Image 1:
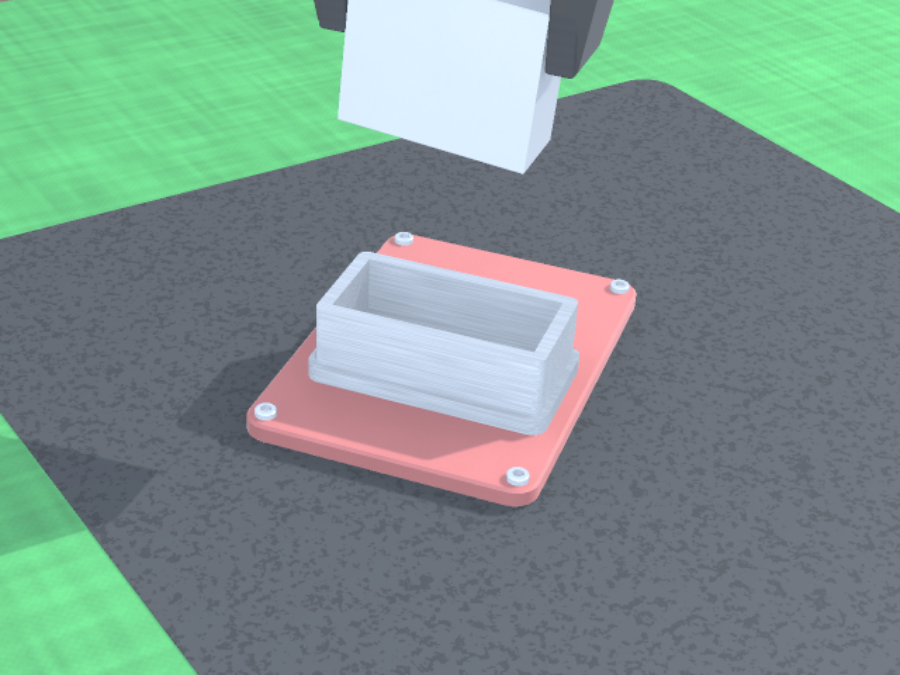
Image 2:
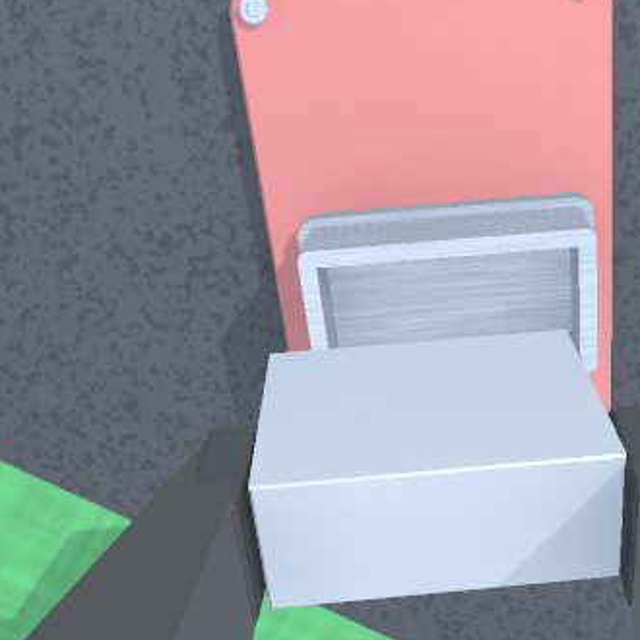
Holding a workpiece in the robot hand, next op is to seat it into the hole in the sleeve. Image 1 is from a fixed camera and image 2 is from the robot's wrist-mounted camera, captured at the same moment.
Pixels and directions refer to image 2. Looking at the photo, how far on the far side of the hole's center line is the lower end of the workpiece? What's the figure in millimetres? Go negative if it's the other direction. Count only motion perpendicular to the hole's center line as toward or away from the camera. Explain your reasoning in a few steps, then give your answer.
Image 2: leading end at [422, 394], hole at [451, 315]
Image 1: leading end at [444, 130], hole at [448, 303]
Let g be the gap along the axis, d the offset away from image 2's camera, and s the offset to the right in image 2
s ≈ -5.9 mm
In image 2 it looks 13.7 mm out along the axis: 0.37 g + 0.93 d + 0.03 s = 13.7
In image 1 it looks 44.4 mm out along the axis: 0.85 g - 0.49 d - 0.2 s = 44.4
Solving: g = 48.4 mm, d = -4.3 mm
Answer: -4.3
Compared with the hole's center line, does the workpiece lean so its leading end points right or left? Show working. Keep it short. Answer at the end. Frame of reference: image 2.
Leading end at [422, 394]
30 mm back along its center line: [436, 485]
If it were straight, that would be at [420, 484]
The difference has a component of 15.3 px right
At about 6.66 px/mm, that's 15.3 / 6.66 = 2.3 mm
Its back end leans asin(2.3 / 30) = 4° that way, so its leading end points left
Answer: Left
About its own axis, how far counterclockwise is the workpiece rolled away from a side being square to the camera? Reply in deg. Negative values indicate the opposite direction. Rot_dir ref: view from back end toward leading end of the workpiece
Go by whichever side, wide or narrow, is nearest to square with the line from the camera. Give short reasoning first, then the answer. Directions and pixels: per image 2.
Across its leading end, its midline runs from [278, 406] to [565, 382]
Square to the camera, that would run from [279, 415] to [565, 373]
So it's rolled about 4° clockwise
Answer: -4
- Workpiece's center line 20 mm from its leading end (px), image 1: [453, 59]
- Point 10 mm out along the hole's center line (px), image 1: [450, 271]
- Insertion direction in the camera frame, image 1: [-0.05, 0.84, 0.54]
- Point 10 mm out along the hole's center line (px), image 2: [452, 332]
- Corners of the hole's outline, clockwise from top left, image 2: [316, 268], [578, 246], [580, 359], [333, 378]
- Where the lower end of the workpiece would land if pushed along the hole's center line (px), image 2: [425, 296]
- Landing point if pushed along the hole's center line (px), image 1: [435, 290]
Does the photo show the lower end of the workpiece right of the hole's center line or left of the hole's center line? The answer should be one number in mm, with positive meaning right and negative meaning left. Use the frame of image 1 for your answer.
-3.7
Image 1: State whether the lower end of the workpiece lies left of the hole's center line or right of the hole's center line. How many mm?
3.7 mm left
